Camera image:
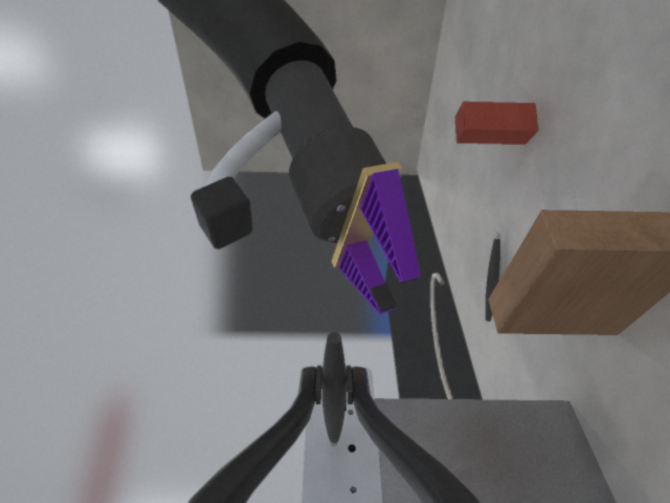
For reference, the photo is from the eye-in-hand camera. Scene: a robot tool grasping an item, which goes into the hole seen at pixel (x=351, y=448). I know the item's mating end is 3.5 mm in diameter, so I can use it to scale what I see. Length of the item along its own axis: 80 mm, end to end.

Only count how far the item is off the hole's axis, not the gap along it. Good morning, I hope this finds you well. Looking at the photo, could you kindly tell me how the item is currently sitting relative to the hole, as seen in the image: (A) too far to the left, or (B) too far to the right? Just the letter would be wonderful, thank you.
A
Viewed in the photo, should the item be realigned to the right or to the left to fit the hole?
Right
